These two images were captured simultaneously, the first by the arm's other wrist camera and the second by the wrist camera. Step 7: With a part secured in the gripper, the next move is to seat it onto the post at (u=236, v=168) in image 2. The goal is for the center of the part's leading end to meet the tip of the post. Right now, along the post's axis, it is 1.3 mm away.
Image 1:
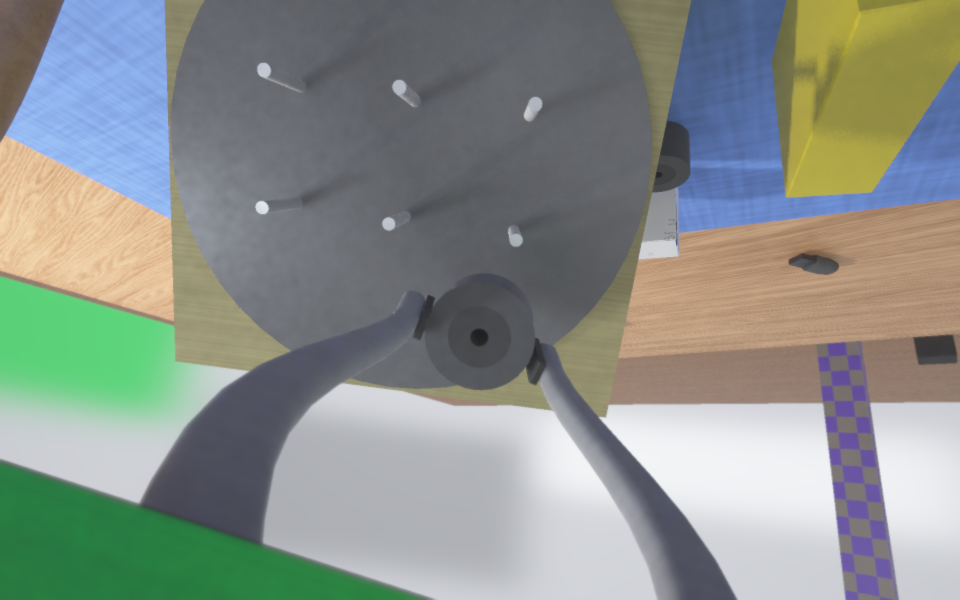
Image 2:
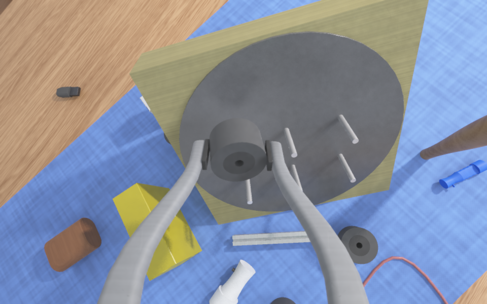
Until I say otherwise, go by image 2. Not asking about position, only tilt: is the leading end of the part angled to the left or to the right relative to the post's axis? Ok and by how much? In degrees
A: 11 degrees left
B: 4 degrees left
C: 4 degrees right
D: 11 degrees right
B
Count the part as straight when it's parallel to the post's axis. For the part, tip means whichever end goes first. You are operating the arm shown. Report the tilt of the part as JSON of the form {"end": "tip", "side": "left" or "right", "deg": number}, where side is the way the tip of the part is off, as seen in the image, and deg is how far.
{"end": "tip", "side": "left", "deg": 4}
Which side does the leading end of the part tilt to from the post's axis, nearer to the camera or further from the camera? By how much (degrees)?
nearer, 3 degrees
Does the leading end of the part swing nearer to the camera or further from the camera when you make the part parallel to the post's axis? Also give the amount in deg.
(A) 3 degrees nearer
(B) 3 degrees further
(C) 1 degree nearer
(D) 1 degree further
B
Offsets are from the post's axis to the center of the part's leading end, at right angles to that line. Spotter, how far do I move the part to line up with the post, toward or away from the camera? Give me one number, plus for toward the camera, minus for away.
-28.3 mm
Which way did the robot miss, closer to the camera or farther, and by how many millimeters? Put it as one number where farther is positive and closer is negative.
-28.3 mm
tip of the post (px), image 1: (516, 240)
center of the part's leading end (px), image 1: (484, 320)
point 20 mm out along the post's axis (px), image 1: (518, 249)
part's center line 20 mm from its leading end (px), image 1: (479, 335)
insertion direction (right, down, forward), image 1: [0.04, -0.24, 0.97]
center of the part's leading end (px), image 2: (234, 138)
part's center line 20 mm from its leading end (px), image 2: (238, 161)
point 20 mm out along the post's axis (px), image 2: (237, 190)
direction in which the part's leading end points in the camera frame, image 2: [-0.13, -0.69, 0.71]
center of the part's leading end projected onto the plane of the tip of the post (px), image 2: (234, 136)
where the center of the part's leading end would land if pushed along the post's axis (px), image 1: (484, 319)
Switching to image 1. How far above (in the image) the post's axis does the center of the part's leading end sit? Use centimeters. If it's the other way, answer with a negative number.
-2.65
